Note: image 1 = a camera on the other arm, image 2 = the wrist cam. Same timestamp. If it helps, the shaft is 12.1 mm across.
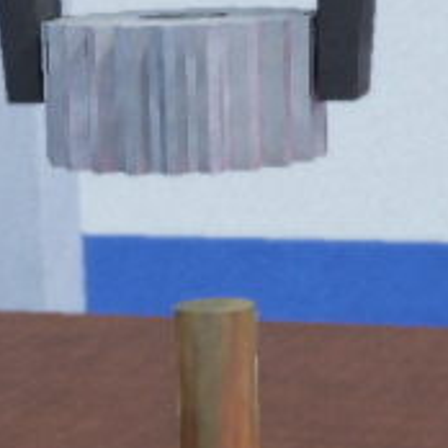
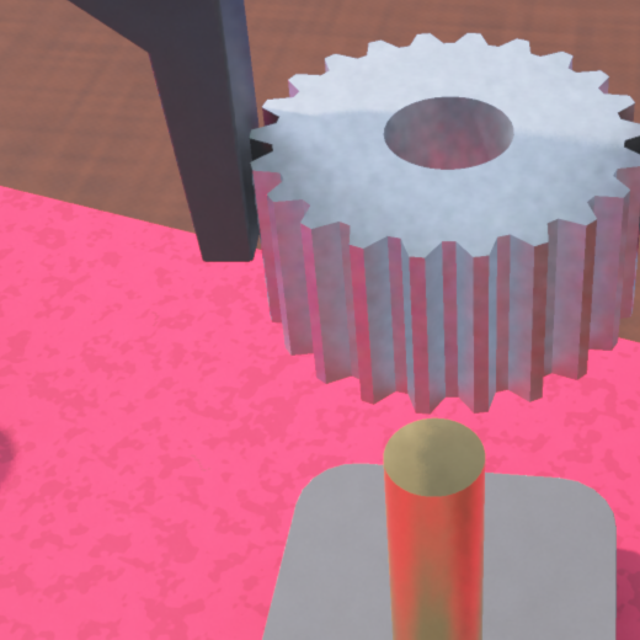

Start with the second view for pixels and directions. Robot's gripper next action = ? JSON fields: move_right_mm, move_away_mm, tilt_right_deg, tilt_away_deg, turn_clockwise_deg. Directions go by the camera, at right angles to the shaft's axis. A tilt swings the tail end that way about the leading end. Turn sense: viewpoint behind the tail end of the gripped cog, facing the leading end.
{"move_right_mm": -2.2, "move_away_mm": -5.3, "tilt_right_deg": 1, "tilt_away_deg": -1, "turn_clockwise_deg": 0}
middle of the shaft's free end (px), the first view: [214, 305]
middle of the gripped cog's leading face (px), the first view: [187, 156]
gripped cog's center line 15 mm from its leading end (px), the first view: [184, 51]
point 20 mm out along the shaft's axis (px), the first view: [210, 171]
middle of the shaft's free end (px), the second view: [434, 456]
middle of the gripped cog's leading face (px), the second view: [451, 280]
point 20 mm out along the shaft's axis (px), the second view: [432, 333]
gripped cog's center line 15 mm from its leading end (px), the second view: [449, 171]
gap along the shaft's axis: 22.9 mm
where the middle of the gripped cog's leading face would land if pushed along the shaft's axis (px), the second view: [452, 422]
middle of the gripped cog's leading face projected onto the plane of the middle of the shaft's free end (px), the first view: [192, 311]

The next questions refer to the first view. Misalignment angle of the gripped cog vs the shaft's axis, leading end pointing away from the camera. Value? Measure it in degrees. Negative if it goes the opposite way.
1

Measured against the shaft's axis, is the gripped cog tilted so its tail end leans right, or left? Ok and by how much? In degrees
0°

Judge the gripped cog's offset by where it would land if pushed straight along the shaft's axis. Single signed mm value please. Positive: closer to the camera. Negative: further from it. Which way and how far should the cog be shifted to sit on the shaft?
-4.7

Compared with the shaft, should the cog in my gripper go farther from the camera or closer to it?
It should go farther from the camera.
